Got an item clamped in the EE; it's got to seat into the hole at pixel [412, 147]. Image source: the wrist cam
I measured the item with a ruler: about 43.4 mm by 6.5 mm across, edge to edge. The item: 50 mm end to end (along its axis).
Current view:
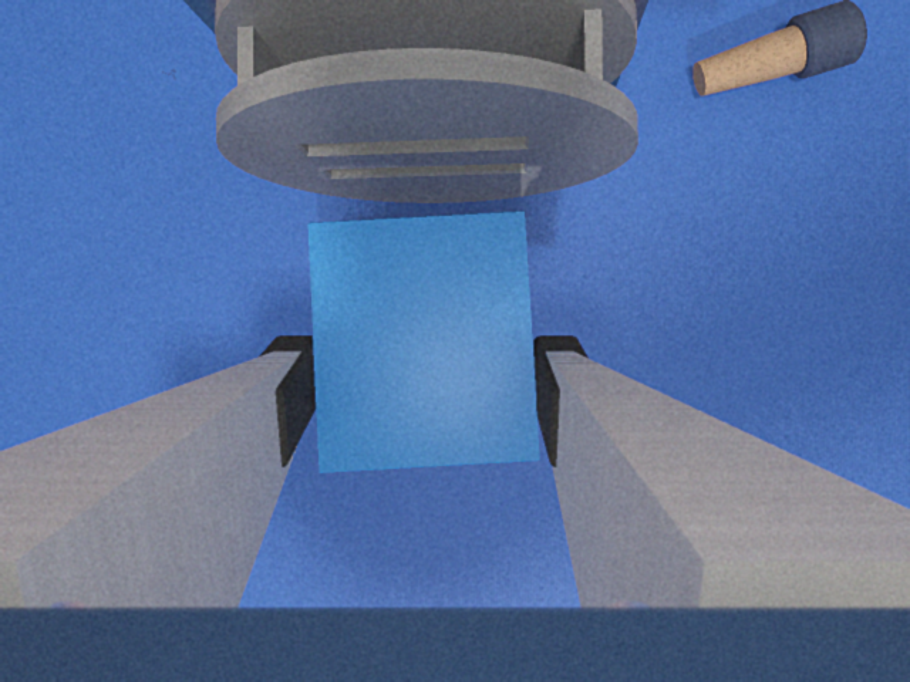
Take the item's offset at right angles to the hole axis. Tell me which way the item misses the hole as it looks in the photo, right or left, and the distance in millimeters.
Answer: Right, 1 millimeter
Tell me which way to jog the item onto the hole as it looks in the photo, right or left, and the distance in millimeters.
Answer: Left, 1 millimeter
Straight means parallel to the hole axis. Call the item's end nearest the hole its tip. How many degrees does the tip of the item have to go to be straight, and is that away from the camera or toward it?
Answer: 2°, toward the camera
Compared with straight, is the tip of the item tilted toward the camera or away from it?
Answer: The tip is tilted 2° away from the camera.
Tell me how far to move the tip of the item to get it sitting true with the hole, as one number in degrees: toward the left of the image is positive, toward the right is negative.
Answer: -3°
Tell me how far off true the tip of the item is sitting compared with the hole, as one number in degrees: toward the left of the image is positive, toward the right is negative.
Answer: 3°
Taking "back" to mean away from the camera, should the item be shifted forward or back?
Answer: forward
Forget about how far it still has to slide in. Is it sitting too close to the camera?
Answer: No
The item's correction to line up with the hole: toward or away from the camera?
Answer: Toward
